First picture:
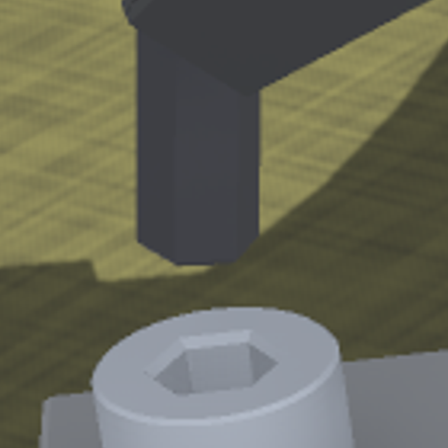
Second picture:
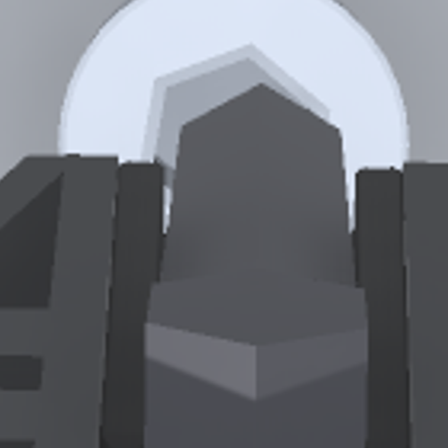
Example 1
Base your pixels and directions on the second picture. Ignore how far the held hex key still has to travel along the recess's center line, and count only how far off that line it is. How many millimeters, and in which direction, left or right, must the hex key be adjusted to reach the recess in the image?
1.3 mm, left

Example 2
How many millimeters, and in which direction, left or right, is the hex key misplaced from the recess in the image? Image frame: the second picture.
1.3 mm, right

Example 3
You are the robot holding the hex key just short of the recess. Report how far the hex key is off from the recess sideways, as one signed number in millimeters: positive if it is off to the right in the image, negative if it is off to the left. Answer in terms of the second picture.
+1.3 mm

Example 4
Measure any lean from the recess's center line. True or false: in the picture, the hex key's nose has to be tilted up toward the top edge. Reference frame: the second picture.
False

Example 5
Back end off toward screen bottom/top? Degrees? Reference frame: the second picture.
Toward screen bottom, 9°

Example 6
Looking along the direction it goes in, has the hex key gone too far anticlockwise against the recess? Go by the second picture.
Yes

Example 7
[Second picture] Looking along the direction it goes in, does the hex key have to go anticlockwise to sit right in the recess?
No
